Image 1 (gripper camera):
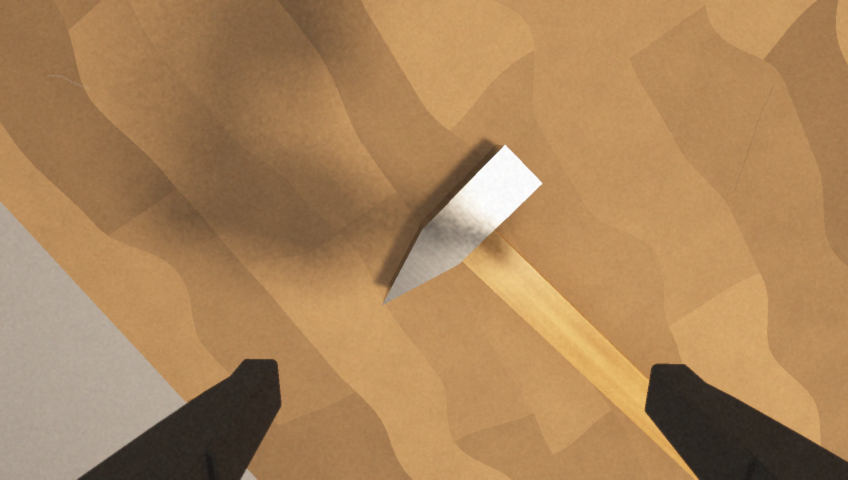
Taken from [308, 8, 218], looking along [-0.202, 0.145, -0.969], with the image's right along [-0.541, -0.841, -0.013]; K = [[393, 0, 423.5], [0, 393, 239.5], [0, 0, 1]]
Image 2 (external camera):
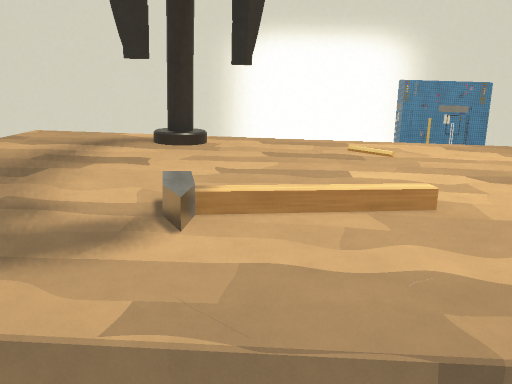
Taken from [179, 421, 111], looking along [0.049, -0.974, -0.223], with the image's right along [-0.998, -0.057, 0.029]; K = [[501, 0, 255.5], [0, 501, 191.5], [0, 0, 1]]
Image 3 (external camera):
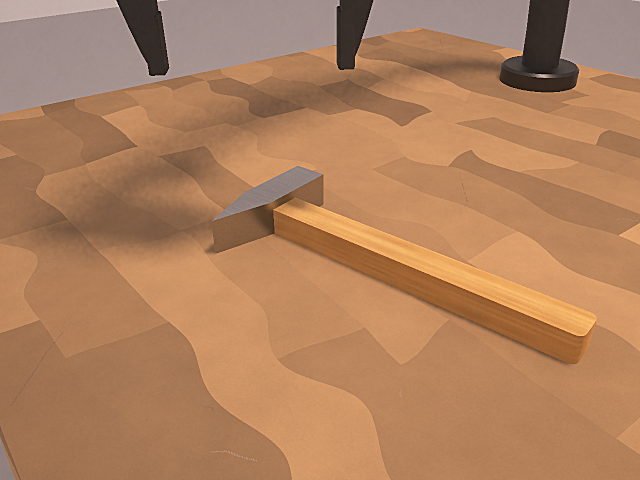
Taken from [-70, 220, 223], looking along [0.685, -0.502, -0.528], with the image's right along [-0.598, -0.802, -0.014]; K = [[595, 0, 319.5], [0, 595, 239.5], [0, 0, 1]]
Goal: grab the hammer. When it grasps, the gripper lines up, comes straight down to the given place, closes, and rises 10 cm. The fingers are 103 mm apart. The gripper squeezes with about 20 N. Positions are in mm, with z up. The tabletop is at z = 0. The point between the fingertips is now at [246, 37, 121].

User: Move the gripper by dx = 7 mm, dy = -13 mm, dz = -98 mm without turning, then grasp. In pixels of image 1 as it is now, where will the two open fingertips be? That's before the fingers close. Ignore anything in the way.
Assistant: [361, 247] and [561, 249]

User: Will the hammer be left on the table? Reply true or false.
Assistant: false

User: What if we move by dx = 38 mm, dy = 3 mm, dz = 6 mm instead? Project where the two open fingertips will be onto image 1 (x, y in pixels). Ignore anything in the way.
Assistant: [168, 291] and [582, 295]

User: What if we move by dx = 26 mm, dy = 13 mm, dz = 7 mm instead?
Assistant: [168, 346] and [571, 350]

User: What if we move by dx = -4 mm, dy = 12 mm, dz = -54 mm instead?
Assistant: [310, 325] and [555, 328]
